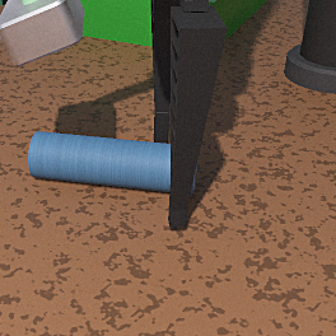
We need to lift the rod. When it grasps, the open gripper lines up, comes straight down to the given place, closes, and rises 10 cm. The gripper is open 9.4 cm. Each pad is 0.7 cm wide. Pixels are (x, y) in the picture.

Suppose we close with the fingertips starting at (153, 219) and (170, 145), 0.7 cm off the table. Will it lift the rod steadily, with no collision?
Yes
